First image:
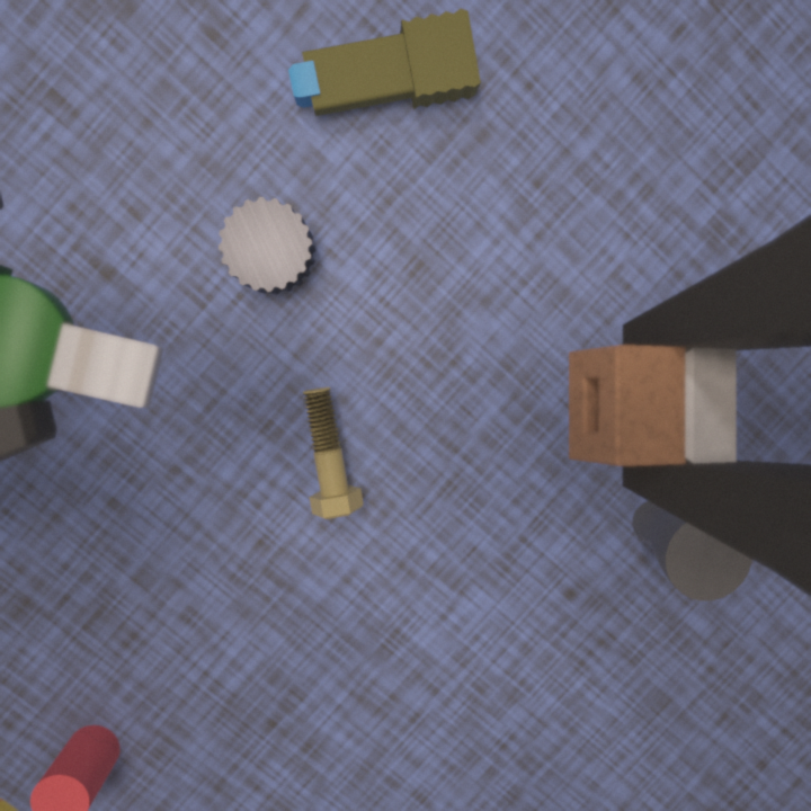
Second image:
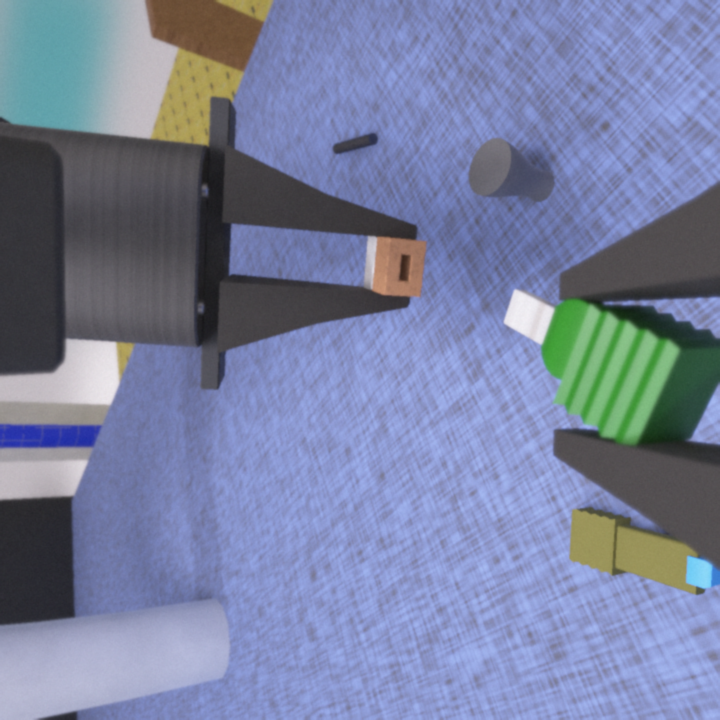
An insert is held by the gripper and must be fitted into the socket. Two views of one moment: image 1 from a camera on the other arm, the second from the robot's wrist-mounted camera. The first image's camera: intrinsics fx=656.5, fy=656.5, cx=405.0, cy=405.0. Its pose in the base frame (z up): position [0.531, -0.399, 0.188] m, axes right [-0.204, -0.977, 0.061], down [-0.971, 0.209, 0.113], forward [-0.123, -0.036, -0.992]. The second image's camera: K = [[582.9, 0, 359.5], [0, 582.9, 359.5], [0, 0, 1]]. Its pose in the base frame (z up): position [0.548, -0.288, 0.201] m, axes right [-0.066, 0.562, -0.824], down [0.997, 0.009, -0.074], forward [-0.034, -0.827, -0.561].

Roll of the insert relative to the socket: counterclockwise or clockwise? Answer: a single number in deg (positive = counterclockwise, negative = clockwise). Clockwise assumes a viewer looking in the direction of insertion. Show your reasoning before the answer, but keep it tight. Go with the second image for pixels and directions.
Across its tip, its midline runs from [508, 322] to [519, 289]
Matched to the socket, that would run from [508, 322] to [518, 289]
So it's rolled about 2° clockwise
Answer: -2
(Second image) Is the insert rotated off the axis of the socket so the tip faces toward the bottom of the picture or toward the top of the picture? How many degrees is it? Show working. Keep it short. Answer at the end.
Tip at [513, 306]
30 mm back along its center line: [631, 369]
If it were straight, that would be at [608, 330]
The difference has a component of 33.8 px toward the bottom of the picture
At about 5.94 px/mm, that's 33.8 / 5.94 = 5.7 mm
Its back end leans asin(5.7 / 30) = 11° that way, so its tip points toward the top of the picture
Answer: Up, 11°
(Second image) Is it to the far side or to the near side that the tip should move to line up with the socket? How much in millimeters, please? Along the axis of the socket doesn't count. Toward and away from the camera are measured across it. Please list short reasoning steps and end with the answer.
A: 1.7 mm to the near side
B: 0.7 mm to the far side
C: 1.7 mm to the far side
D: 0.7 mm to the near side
The second image: tip at [513, 306], socket at [405, 268]
The first image: tip at [153, 377], socket at [590, 405]
Let g be the gap along the axis, d the offset away from the second image's camera, and s the offset downward in the second image
s ≈ 3.2 mm
In the second image it looks 24.2 mm out along the axis: 0.36 g + 0.93 d - 0.02 s = 24.2
In the first image it looks 51.8 mm out along the axis: 0.81 g + 0.58 d - 0.08 s = 51.8
Solving: g = 63.1 mm, d = 1.7 mm
Answer: A
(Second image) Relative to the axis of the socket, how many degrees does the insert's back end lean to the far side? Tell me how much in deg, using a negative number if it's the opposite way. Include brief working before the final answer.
If it were straight, the insert would be seen about 32° from end-on
It's seen about 50° from end-on
Its back end leans 50 - 32 = 18° to the far side, so its tip points to the near side
Answer: +18
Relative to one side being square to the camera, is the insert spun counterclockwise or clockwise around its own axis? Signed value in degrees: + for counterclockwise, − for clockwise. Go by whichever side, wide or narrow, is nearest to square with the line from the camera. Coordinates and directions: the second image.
+18
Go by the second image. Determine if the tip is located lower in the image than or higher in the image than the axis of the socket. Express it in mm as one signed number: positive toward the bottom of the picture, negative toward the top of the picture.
+3.2
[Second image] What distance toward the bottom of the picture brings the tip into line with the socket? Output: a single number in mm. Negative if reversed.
-3.2
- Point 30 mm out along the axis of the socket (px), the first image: [406, 405]
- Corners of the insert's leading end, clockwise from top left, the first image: [157, 346], [163, 348], [149, 407], [142, 407]
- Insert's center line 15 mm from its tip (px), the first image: [29, 348]
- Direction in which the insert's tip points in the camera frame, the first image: [0.97, 0.23, 0.08]
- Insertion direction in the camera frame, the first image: [0.94, 0.00, 0.34]
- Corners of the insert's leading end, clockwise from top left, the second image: [514, 289], [523, 289], [512, 322], [503, 322]
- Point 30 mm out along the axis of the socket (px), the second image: [445, 276]
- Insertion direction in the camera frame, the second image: [-0.28, -0.22, 0.94]
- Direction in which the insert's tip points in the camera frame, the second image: [-0.49, -0.44, 0.76]
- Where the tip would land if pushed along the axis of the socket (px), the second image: [409, 279]
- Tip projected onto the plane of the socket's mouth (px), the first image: [584, 383]
